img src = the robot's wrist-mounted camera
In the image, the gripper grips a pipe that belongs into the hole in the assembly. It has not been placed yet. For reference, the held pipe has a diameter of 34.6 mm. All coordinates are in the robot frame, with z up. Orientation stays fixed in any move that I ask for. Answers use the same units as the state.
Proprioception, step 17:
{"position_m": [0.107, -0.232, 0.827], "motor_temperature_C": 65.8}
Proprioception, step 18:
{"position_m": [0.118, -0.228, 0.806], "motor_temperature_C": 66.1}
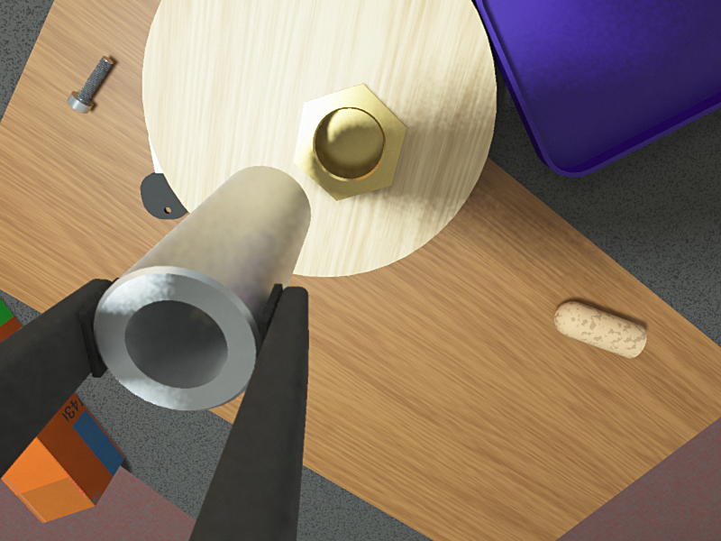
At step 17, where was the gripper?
[0.107, -0.232, 0.827]
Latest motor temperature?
66.1 C
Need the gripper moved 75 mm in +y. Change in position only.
[0.000, 0.075, 0.000]
